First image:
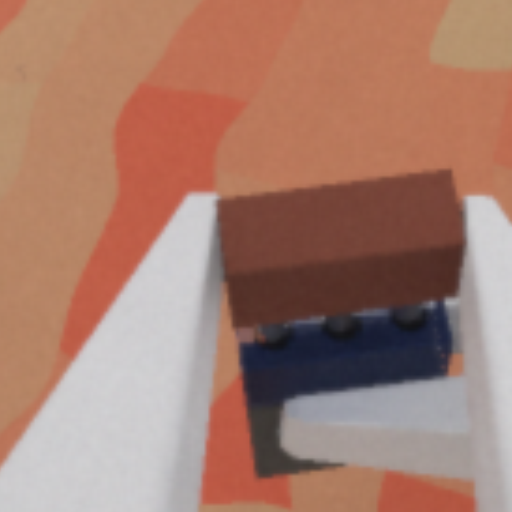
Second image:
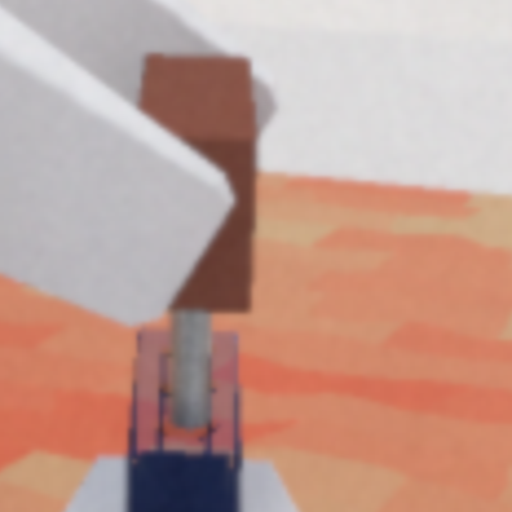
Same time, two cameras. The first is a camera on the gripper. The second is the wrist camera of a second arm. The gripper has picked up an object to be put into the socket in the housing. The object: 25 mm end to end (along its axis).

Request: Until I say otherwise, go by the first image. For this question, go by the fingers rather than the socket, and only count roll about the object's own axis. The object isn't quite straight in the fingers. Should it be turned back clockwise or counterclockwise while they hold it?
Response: It should be turned back clockwise, 9 degrees.

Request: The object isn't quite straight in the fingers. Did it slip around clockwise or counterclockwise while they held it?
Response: It slipped around counterclockwise, 9 degrees.
